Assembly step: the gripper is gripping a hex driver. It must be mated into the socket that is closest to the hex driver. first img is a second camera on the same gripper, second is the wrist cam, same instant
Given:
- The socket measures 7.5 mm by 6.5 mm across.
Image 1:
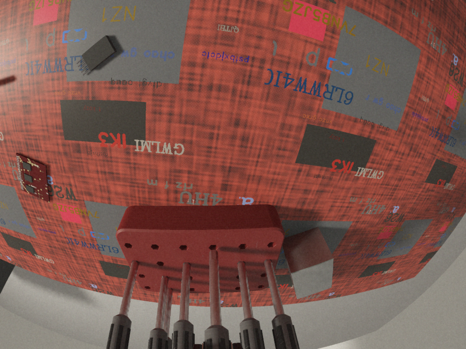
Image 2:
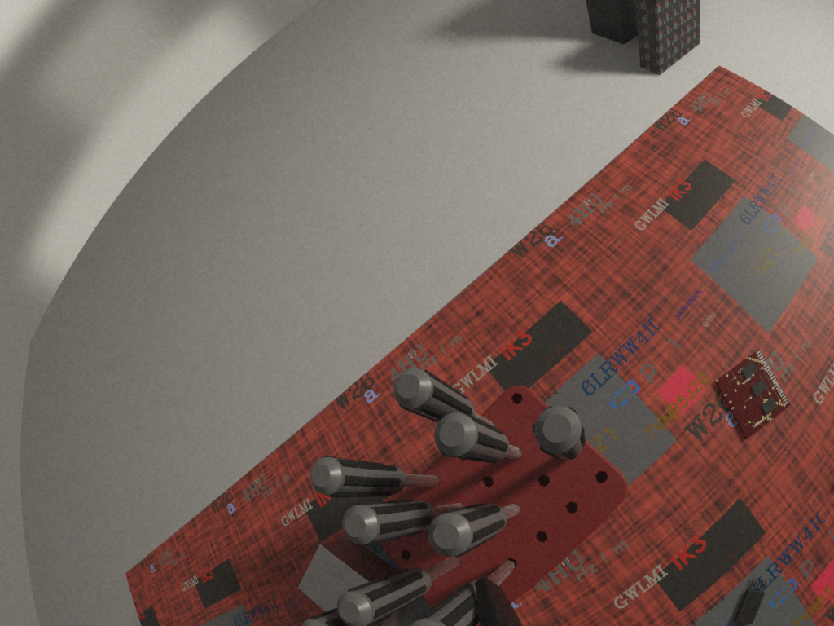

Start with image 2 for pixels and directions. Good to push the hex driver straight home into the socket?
Yes. It's lined up and straight, so slide it straight in.
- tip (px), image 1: [213, 251]
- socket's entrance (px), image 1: [213, 247]
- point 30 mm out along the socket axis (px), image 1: [214, 279]
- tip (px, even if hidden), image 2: [509, 565]
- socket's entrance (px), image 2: [510, 563]
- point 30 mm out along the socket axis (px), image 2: [499, 575]
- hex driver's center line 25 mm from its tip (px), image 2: [499, 575]
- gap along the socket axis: 4 mm
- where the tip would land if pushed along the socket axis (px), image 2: [510, 563]
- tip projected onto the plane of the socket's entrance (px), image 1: [213, 247]
